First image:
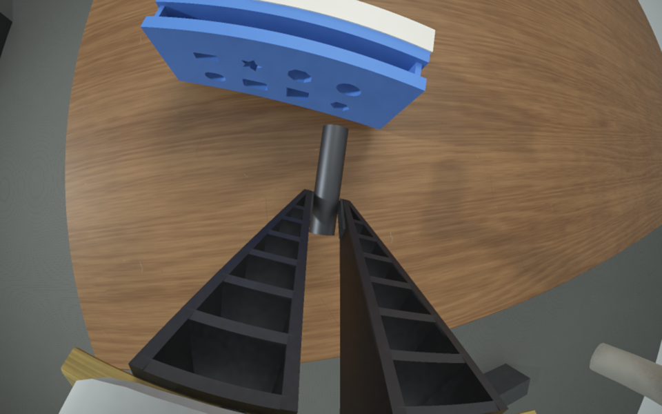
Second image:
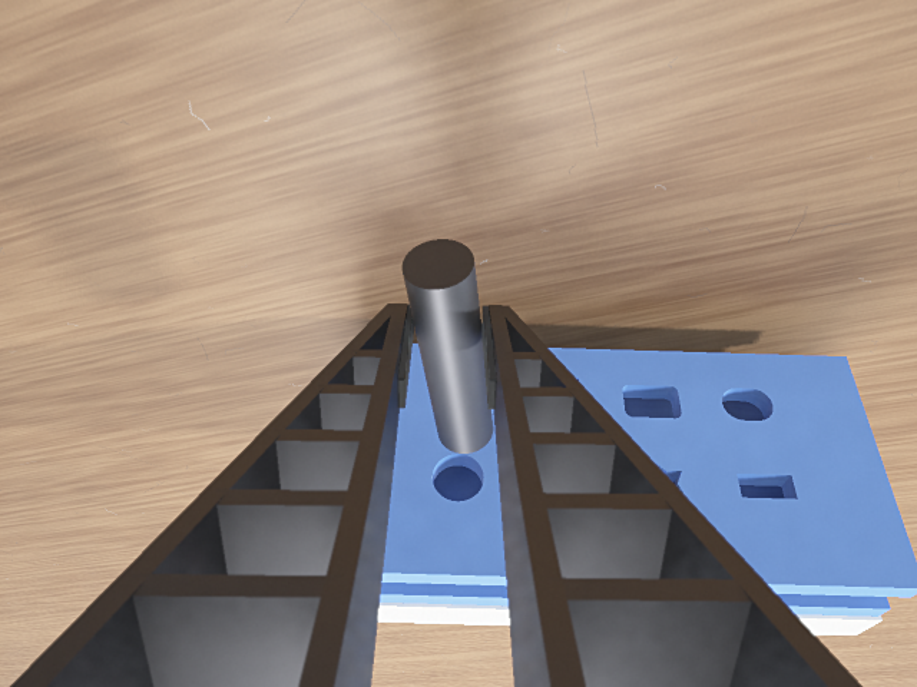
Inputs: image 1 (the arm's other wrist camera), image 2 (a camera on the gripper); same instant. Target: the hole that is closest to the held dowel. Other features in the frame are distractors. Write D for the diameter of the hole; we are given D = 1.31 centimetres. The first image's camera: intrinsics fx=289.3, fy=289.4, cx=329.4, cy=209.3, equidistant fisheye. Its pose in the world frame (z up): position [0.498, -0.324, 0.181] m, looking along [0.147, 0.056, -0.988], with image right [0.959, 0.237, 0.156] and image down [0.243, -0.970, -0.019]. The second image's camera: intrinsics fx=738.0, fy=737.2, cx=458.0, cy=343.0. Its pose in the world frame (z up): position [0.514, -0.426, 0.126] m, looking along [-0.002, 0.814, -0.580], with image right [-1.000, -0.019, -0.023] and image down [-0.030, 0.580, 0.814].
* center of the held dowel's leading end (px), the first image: (335, 128)
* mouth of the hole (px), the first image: (348, 90)
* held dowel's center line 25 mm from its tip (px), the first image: (329, 177)
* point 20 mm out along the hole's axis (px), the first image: (339, 124)
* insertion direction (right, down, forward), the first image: [0.24, -0.97, 0.06]
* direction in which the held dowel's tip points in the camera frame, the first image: [0.13, -0.99, -0.04]
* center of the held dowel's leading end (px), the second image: (465, 429)
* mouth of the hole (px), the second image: (458, 477)
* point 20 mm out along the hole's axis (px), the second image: (459, 439)
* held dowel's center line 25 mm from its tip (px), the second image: (454, 362)
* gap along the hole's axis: 22.0 mm
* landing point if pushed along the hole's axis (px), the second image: (463, 471)
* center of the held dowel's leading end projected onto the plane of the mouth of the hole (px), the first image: (345, 90)
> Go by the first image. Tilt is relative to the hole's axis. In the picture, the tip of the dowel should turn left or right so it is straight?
right
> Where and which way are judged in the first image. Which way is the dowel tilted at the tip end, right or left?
Left
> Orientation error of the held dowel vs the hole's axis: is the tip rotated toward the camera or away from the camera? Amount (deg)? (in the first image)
toward, 5.4°
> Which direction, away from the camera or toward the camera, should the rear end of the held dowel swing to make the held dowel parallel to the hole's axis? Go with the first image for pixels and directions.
toward
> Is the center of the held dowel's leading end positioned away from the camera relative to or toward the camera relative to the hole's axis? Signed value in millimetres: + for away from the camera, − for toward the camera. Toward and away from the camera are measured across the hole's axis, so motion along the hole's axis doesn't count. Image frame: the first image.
1.5
